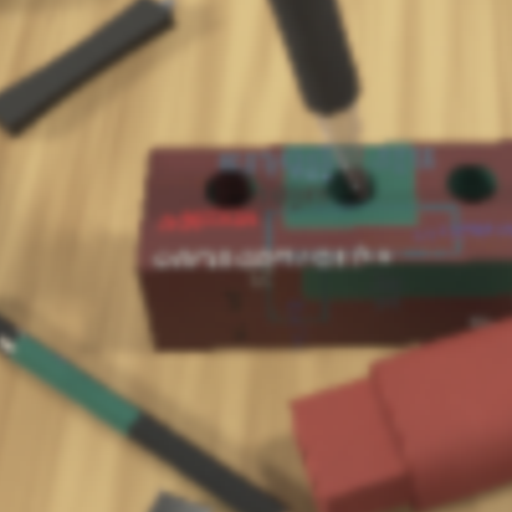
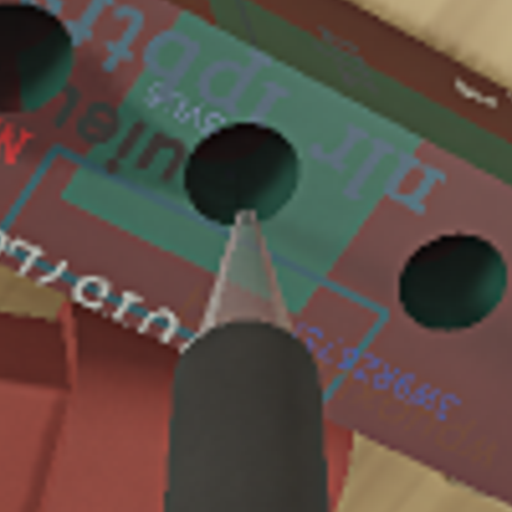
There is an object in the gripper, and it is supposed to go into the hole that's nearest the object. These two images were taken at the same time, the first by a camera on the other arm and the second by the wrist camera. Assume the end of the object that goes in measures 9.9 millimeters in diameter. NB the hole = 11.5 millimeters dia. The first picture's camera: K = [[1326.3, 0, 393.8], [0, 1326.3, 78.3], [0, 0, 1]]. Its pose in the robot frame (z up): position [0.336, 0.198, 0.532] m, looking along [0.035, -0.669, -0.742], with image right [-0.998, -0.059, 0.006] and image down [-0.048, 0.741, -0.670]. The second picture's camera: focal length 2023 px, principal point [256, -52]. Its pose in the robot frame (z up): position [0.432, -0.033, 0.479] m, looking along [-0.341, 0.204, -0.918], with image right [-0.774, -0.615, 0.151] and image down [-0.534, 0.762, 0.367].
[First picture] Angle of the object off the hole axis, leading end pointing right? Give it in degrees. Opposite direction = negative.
10

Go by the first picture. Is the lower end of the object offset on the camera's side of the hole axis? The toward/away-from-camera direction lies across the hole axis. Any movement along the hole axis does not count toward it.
yes
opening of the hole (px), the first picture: [351, 186]
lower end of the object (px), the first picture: [362, 193]
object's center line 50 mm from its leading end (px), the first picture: [313, 33]
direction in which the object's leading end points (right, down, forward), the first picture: [0.16, 0.65, 0.74]
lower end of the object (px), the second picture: [246, 218]
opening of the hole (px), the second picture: [242, 175]
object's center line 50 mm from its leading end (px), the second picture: [246, 499]
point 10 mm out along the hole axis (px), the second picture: [257, 225]
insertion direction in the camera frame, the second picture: [-0.15, -0.37, 0.92]
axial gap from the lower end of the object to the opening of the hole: 1.6 mm
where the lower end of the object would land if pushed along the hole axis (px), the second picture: [244, 210]
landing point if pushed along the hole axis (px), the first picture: [362, 197]

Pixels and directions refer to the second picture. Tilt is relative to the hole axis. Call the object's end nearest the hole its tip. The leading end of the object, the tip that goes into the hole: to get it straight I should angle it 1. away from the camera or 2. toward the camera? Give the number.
2

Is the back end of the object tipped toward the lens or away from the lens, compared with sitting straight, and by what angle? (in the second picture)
Toward the lens, 7°
